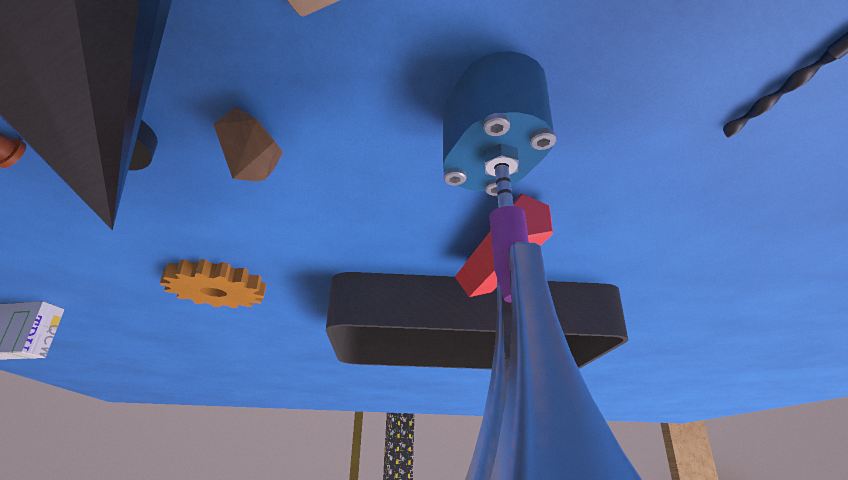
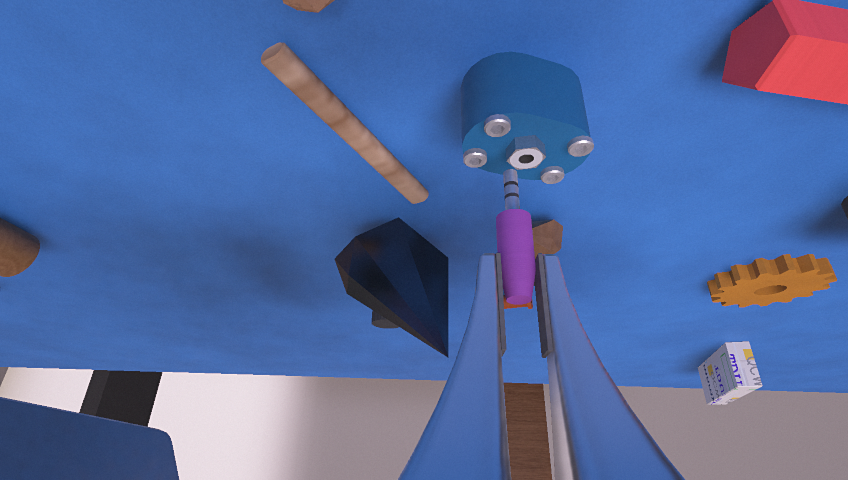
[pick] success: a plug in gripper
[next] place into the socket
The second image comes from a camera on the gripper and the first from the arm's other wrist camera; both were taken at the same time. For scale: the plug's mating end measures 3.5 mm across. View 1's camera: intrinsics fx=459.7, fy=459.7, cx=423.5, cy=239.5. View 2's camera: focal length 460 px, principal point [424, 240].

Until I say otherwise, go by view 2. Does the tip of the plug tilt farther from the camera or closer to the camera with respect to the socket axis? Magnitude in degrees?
Farther, 2.1 deg
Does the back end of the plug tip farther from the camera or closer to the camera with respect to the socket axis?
Closer
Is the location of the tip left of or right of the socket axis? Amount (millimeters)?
Left, 4.3 mm
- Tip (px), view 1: [501, 167]
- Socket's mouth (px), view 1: [501, 167]
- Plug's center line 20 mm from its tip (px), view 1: [509, 237]
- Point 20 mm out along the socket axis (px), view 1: [506, 234]
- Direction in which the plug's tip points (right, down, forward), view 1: [-0.01, -0.88, 0.47]
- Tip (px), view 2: [510, 171]
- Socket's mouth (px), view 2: [526, 158]
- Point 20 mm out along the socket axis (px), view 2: [533, 227]
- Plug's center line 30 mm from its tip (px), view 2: [517, 278]
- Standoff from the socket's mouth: 3.3 mm
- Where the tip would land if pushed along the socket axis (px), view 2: [509, 161]
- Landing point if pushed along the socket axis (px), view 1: [500, 157]
